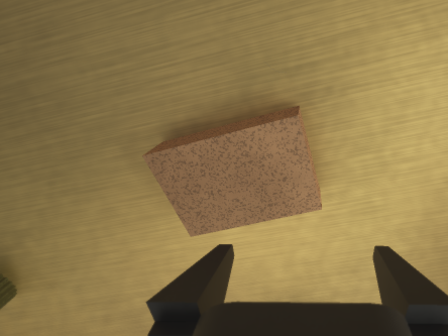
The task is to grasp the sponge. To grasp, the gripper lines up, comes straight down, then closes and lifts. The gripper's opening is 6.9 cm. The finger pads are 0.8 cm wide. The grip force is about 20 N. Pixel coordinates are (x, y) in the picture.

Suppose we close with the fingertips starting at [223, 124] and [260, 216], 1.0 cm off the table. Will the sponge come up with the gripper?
Yes.
